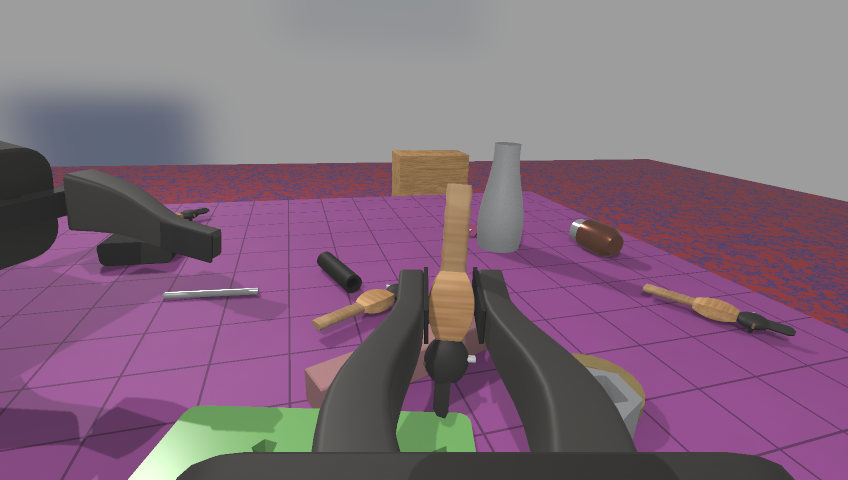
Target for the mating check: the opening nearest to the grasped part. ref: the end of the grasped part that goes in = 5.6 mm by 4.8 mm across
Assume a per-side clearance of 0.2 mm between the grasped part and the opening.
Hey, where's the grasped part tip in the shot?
[442, 416]
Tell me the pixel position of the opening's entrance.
[441, 452]
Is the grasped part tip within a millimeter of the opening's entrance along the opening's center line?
No
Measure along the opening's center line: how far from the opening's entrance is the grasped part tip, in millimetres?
9 mm
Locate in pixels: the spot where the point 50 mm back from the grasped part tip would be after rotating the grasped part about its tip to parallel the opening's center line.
[450, 269]
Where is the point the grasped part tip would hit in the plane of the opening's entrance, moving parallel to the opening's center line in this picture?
[440, 439]
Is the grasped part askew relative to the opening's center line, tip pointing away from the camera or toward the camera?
Toward
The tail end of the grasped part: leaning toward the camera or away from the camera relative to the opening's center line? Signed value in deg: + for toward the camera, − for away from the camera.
-14
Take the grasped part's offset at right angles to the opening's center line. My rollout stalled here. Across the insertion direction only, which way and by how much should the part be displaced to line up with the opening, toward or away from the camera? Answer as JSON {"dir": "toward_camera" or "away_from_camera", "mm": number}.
{"dir": "toward_camera", "mm": 6}
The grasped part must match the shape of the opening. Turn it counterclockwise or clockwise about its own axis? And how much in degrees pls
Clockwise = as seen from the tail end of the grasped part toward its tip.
0°
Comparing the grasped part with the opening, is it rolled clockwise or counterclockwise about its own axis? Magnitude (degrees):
0°
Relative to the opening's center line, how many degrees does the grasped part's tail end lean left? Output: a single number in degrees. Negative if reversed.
-1
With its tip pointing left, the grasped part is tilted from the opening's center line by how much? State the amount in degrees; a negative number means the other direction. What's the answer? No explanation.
+1
